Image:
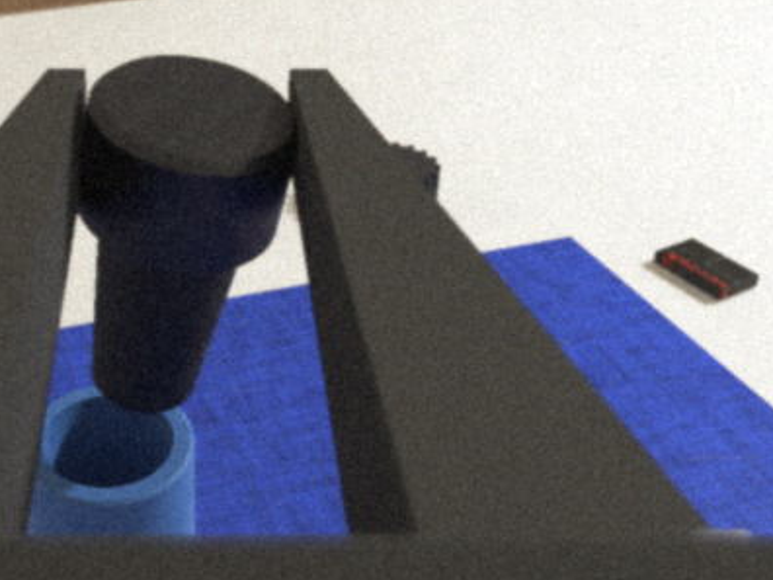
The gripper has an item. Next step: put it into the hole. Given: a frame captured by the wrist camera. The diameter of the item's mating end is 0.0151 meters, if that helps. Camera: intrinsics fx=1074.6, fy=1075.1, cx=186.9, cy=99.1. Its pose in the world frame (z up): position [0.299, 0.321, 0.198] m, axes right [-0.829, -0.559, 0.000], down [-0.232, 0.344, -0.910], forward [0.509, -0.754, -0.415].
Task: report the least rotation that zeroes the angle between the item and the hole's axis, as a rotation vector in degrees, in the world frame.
[0, 11, 0]
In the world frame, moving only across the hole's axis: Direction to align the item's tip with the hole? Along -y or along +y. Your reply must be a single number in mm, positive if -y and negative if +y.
-3.0
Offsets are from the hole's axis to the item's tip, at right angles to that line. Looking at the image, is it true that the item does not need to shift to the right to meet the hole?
Yes
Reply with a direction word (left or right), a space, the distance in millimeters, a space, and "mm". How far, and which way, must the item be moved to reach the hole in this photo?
left 4.3 mm
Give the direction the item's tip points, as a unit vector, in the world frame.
[0.20, 0.00, -0.98]
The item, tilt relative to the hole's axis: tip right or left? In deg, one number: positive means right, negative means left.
-9.0
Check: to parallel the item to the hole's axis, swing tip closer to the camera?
yes
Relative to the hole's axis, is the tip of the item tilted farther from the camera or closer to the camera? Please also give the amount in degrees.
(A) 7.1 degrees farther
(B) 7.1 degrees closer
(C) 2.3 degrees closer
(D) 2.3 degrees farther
A
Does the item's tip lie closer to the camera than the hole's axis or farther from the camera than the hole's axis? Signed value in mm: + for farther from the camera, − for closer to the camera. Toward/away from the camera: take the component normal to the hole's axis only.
0.5
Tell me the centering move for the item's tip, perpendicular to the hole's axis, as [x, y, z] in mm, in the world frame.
[3.1, 3.0, 0.0]
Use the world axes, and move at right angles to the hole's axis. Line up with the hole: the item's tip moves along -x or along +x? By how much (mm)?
+x, 3.1 mm
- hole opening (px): (108, 439)
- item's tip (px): (143, 373)
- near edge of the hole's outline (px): (108, 487)
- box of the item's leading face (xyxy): [91, 335, 195, 413]
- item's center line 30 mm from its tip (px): (186, 158)
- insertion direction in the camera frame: [0.00, 0.91, 0.42]
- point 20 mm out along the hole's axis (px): (102, 296)
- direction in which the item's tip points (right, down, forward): [-0.16, 0.85, 0.51]
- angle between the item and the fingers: 83.6 degrees
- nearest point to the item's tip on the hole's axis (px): (105, 377)
